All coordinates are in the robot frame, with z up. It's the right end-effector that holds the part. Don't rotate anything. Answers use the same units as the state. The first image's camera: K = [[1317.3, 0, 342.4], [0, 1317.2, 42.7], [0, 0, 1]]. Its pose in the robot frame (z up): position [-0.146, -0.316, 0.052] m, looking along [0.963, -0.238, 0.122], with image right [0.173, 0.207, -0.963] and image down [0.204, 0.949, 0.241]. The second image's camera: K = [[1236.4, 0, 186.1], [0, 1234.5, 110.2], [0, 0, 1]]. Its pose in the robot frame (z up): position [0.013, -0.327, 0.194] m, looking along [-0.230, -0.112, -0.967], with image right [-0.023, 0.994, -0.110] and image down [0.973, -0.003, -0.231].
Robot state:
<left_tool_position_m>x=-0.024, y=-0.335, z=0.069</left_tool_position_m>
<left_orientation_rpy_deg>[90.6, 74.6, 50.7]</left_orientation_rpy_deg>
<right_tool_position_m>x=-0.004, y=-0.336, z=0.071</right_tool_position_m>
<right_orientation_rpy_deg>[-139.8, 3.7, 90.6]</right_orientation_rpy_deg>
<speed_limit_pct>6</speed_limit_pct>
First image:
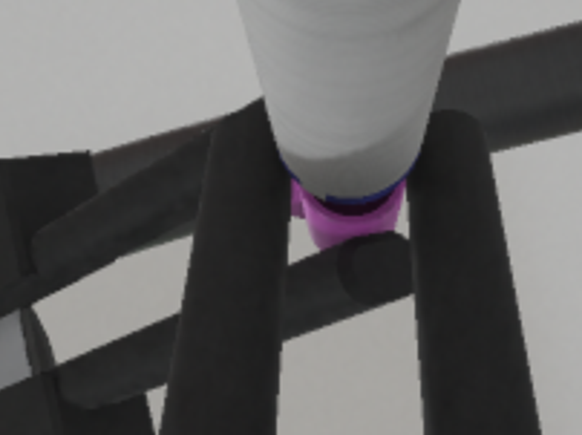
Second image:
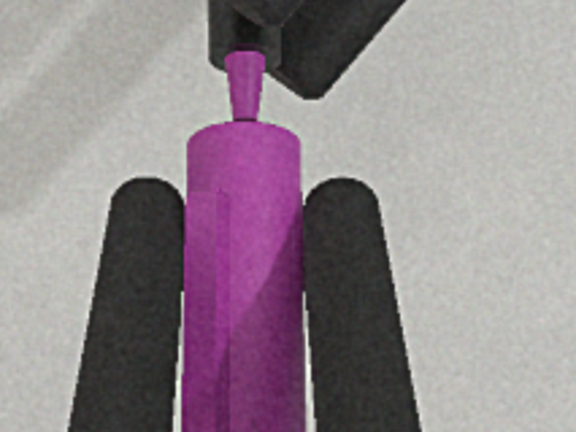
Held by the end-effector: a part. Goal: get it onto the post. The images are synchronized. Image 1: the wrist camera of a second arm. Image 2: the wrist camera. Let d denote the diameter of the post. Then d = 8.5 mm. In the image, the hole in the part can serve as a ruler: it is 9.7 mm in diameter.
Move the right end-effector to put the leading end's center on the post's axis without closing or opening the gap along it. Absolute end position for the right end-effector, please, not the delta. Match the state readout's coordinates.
x=-0.004, y=-0.336, z=0.071
